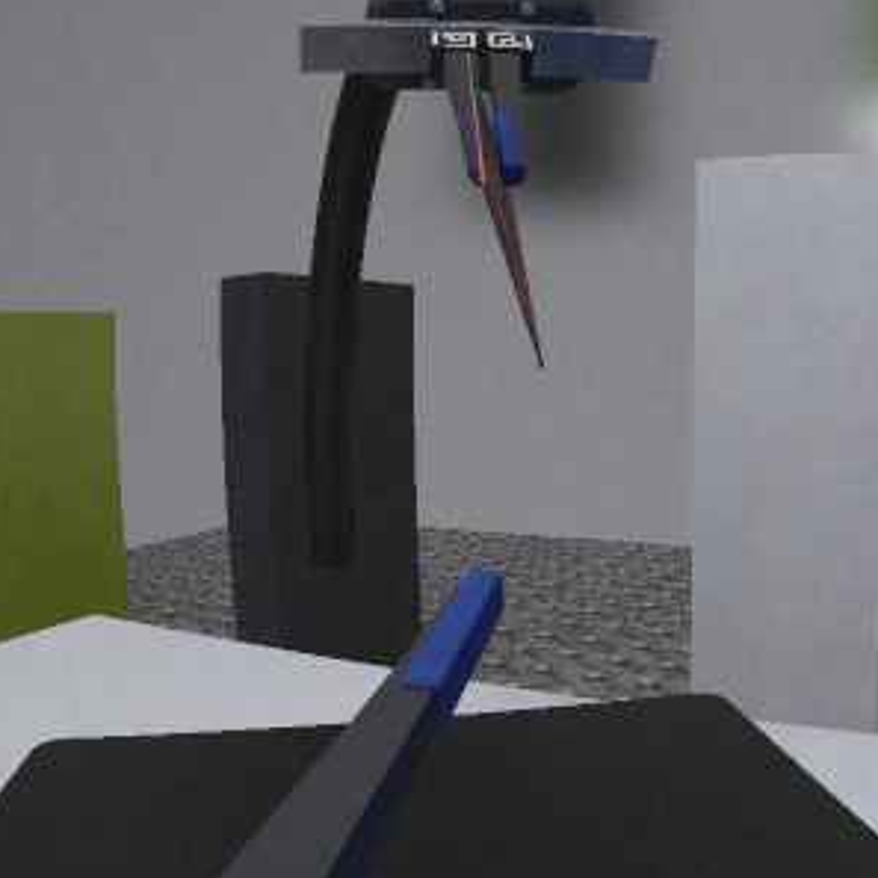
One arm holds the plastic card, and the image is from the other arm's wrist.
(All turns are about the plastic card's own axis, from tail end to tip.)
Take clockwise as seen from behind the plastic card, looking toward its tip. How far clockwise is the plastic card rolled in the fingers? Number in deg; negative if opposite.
+20
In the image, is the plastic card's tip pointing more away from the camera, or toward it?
Toward
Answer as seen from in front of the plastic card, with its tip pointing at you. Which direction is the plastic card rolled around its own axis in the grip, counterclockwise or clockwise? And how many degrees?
20° counterclockwise
